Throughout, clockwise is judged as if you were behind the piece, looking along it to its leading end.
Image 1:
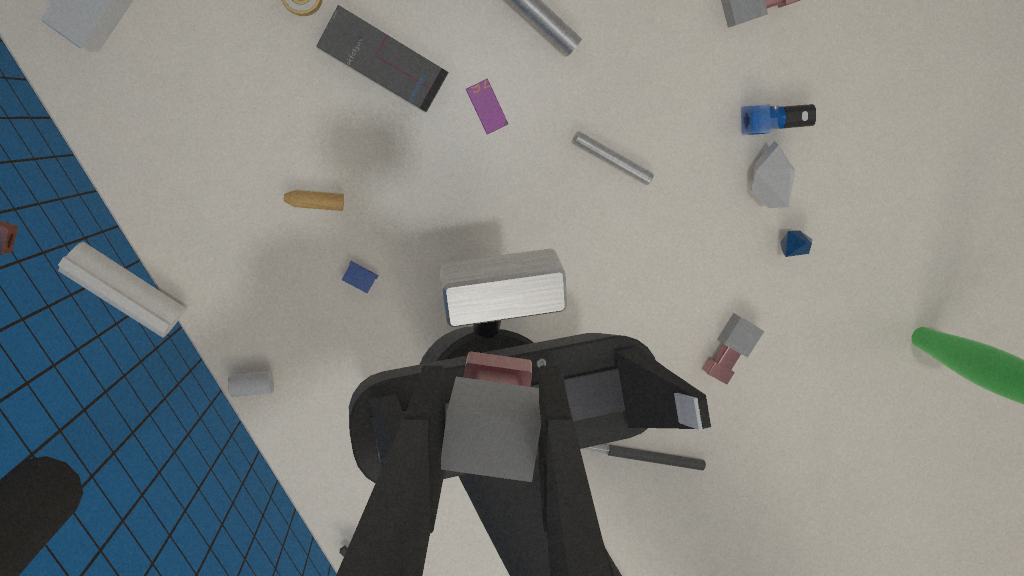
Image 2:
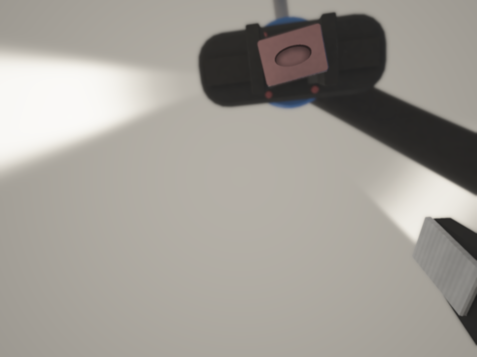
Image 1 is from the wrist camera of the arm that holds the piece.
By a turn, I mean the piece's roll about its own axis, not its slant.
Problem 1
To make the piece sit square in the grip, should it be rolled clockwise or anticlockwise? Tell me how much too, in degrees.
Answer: Anticlockwise, 8 degrees
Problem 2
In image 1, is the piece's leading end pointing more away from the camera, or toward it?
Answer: Away
